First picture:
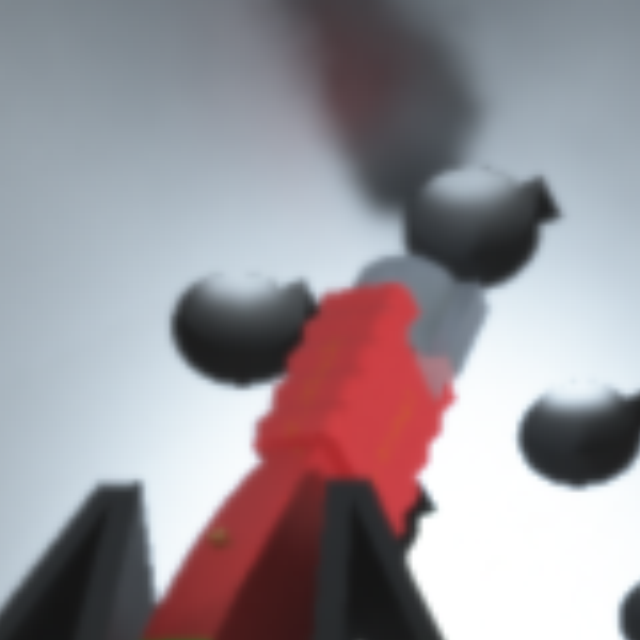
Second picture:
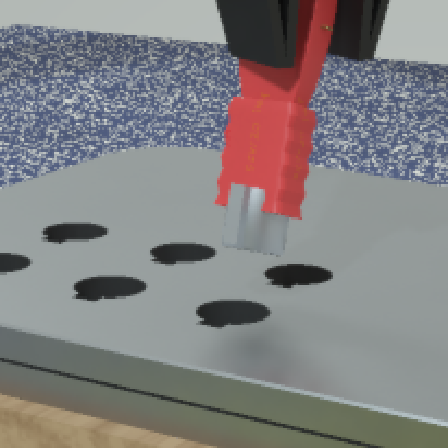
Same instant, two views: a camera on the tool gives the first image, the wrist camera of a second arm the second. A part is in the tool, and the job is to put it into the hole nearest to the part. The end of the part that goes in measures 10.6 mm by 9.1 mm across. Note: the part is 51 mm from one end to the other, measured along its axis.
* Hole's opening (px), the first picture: [471, 231]
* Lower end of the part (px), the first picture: [413, 301]
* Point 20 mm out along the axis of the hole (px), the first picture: [478, 370]
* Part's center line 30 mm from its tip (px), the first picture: [274, 591]
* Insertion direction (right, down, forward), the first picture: [-0.03, -0.60, 0.80]
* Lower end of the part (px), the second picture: [252, 250]
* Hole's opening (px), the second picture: [233, 311]
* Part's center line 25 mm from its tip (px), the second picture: [278, 75]
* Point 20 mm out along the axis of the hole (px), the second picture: [232, 173]
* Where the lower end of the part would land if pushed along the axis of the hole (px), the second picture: [252, 303]
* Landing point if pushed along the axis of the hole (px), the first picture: [413, 249]

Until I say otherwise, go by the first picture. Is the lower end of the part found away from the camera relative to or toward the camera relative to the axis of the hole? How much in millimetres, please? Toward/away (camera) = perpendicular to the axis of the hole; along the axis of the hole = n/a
Away, 1.5 mm

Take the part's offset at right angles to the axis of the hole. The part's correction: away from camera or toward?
Toward the camera.

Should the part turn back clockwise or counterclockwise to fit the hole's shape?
counterclockwise

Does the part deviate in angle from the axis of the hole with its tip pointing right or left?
Right

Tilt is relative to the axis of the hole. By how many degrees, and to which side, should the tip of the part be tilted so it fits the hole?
18° to the left

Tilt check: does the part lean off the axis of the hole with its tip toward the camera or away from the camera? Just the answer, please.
Toward

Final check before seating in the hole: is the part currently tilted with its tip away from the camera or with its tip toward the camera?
It is tilted with its tip 10° toward the camera.

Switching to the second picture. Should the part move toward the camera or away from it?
toward

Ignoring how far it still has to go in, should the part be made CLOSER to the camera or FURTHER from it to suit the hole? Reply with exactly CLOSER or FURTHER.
CLOSER

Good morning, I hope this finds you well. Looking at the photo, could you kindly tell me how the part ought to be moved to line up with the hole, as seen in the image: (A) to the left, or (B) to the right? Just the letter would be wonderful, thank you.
A

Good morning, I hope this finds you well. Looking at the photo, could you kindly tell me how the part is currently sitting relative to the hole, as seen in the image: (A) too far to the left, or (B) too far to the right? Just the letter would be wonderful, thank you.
B

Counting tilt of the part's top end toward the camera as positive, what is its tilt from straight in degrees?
-18°
